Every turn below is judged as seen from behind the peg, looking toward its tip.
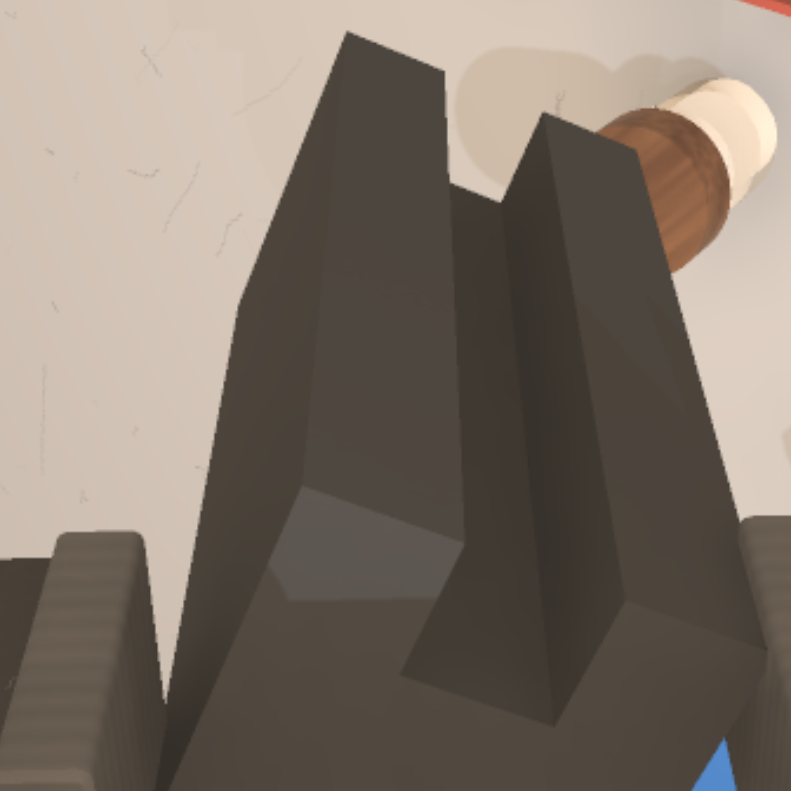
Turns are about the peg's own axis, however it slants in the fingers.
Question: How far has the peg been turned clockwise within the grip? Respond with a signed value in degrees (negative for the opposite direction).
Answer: 24
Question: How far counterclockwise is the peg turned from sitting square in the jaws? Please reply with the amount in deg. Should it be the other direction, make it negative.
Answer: -24
